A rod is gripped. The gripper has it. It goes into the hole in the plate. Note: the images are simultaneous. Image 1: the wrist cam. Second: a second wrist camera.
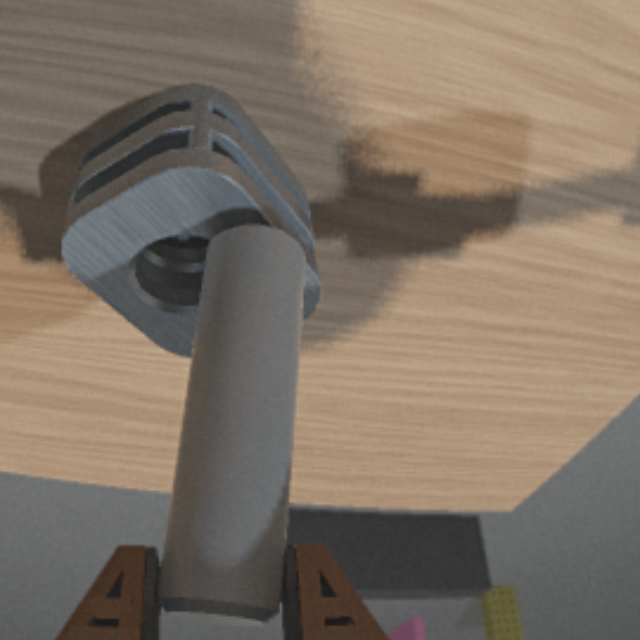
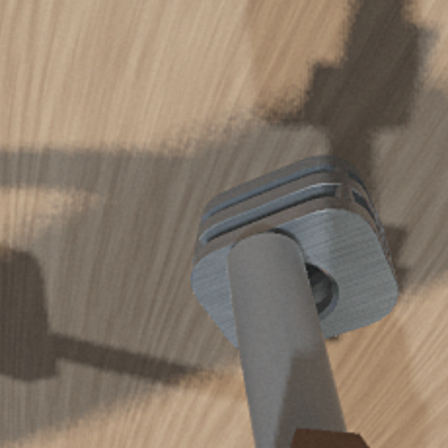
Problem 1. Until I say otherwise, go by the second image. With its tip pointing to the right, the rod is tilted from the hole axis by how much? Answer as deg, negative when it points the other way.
-9
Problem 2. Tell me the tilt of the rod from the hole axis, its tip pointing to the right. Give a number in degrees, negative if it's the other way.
-9
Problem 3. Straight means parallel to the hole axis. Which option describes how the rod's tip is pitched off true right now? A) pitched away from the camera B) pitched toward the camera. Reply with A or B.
B
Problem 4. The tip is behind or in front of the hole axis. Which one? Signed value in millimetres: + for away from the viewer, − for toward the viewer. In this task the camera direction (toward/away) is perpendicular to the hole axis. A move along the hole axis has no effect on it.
-17.6
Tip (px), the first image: (256, 248)
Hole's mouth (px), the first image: (185, 277)
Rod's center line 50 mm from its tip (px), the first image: (232, 478)
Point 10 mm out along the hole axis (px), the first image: (183, 310)
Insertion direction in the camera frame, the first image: [0.00, -0.73, 0.68]
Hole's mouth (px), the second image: (295, 296)
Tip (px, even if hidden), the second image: (262, 255)
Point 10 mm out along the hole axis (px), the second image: (296, 319)
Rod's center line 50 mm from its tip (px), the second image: (296, 415)
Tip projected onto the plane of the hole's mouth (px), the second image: (262, 248)
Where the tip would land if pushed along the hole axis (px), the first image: (256, 238)
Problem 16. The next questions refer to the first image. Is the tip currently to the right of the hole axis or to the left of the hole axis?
Right
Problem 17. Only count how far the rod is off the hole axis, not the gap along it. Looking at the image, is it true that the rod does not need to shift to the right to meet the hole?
Yes
